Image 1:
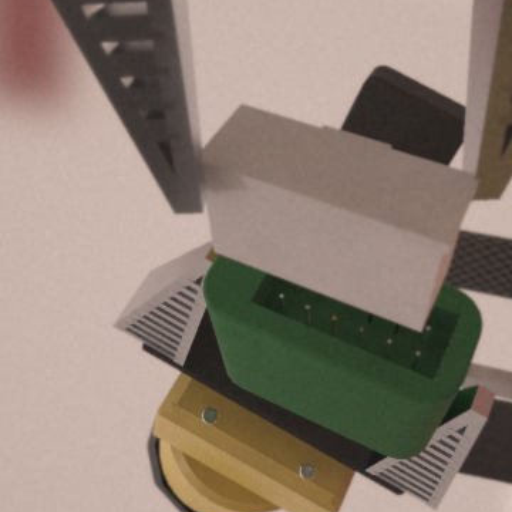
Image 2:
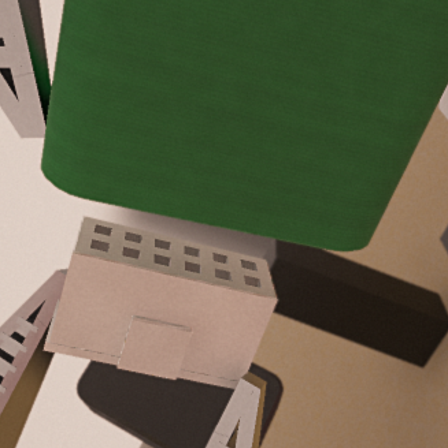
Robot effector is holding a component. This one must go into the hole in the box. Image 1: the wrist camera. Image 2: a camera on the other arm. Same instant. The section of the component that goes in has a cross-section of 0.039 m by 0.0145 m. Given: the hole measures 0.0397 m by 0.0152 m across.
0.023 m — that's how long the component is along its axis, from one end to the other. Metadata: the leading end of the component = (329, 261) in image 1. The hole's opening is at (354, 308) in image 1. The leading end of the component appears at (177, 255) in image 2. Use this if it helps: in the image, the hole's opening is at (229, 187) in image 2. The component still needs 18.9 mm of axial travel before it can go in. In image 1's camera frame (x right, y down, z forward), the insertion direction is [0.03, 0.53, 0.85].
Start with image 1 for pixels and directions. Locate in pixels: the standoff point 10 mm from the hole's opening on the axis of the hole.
(357, 284)
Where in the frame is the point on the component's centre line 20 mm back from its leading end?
(334, 179)
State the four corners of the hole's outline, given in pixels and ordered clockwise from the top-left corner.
(283, 245), (460, 315), (435, 380), (250, 301)
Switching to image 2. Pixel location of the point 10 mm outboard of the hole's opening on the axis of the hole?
(214, 232)
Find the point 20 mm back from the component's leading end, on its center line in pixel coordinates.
(150, 336)
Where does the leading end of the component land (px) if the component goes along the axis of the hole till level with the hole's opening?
(202, 174)
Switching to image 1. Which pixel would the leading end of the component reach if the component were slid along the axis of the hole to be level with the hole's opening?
(327, 309)
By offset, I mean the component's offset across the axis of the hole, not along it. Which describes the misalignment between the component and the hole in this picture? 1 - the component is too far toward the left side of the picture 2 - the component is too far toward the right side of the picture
1
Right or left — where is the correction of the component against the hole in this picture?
Right
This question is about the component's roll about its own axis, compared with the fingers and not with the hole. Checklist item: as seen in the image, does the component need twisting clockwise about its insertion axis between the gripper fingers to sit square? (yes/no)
No
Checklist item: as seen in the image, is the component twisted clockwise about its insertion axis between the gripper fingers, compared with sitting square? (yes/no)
Yes
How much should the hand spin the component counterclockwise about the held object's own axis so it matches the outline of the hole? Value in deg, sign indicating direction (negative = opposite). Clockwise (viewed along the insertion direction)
0
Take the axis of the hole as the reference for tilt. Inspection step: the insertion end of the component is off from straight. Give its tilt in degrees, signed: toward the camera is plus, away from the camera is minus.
8°
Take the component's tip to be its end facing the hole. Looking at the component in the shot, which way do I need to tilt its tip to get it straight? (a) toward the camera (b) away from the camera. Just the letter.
b
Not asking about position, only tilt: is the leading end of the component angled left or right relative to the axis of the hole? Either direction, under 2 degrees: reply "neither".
neither
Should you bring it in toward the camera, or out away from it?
Out away from it
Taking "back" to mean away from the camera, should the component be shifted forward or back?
back
